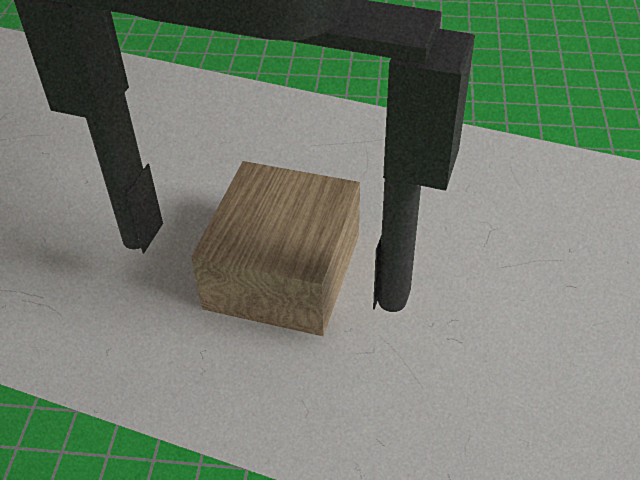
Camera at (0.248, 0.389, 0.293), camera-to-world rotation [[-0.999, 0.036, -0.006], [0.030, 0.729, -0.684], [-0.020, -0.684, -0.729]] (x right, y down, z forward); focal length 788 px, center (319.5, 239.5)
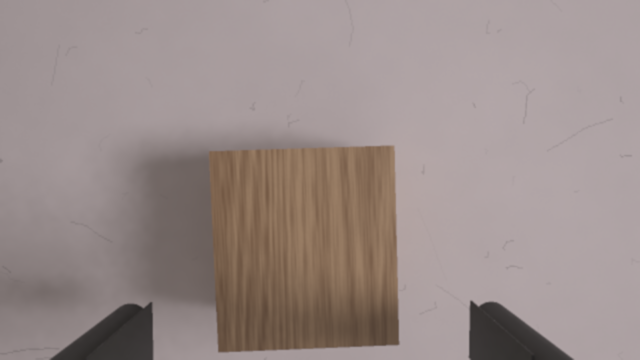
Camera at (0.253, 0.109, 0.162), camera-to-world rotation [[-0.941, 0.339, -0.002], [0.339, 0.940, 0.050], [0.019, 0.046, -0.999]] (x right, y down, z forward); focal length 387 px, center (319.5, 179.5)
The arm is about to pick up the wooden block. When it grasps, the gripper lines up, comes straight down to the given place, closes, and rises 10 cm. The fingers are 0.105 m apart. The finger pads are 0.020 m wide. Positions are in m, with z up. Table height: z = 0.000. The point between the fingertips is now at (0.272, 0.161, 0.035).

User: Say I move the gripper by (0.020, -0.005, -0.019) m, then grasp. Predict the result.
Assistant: It's held firmly, and lifts cleanly.

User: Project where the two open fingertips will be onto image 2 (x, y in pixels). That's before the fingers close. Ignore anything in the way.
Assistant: (119, 313) and (396, 312)

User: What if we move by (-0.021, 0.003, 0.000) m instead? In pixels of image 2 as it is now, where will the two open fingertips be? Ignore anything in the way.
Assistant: (214, 318) and (529, 316)
